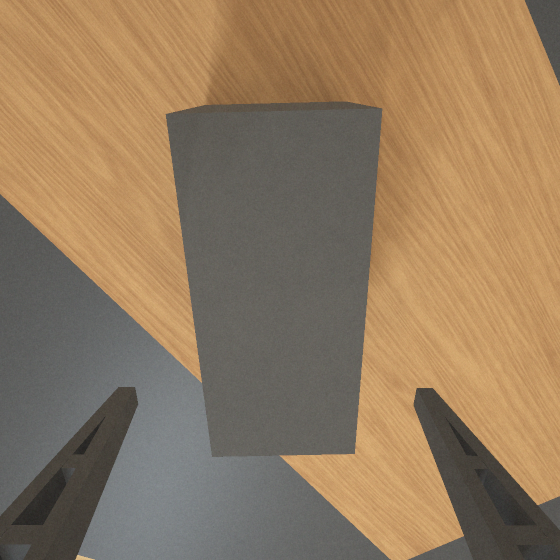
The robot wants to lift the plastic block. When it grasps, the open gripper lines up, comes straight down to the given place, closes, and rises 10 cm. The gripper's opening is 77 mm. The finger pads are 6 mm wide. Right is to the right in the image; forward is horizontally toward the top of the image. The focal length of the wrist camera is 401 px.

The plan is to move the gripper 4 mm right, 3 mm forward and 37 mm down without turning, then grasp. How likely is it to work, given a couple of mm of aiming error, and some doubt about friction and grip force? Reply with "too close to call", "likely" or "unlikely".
unlikely

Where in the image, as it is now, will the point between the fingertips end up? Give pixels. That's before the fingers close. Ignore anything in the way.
(287, 317)
